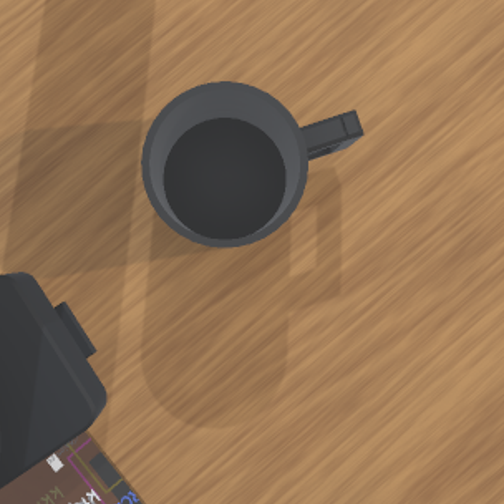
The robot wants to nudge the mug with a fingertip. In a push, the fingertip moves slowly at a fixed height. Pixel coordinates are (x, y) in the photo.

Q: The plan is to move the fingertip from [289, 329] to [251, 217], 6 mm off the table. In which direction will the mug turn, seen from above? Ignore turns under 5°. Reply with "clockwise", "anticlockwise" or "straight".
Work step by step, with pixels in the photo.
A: In the photo, it goes mostly up.
The center of mass is at [237, 169]. Projected to the push's height, it's at [236, 174].
The push's line passes through the center of mass.
Pushing up, through the center of mass, slides it with almost no turn.
Answer: straight
